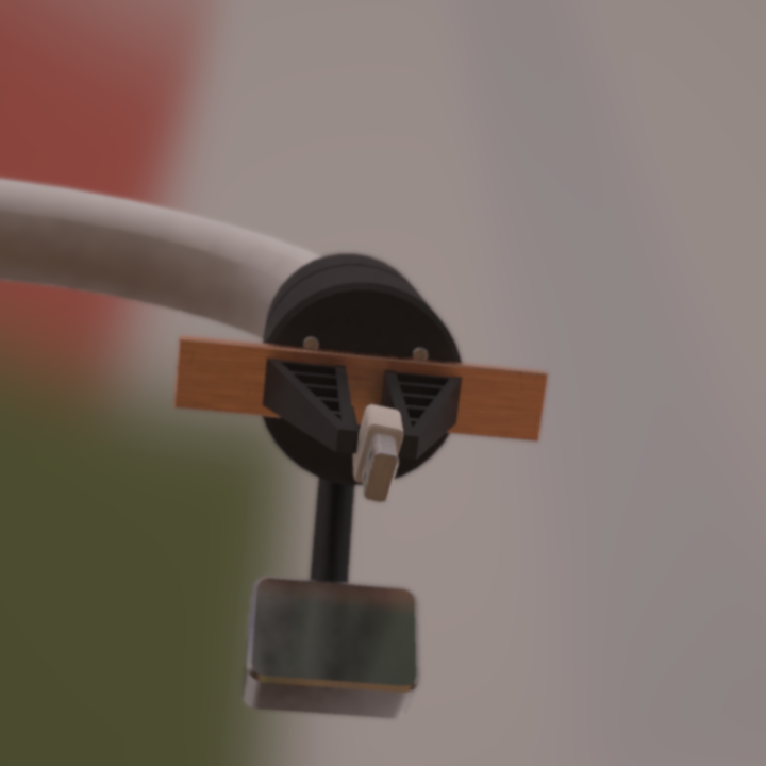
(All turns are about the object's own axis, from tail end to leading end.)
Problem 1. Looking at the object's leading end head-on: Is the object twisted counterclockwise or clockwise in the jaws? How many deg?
7° clockwise
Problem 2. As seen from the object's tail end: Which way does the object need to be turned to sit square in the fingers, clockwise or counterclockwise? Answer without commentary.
clockwise
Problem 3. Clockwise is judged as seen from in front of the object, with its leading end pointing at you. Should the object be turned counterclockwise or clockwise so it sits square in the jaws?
counterclockwise
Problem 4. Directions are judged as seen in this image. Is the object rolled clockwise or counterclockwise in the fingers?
clockwise
